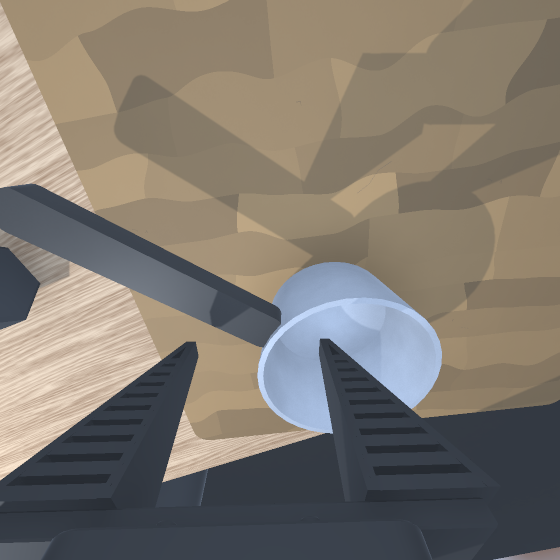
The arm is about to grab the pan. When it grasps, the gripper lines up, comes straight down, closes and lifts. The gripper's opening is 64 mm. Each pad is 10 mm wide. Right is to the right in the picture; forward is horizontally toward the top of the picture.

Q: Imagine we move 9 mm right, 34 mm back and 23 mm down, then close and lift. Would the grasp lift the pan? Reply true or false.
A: true

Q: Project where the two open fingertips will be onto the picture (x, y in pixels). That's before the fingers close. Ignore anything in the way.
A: [227, 364] and [324, 362]
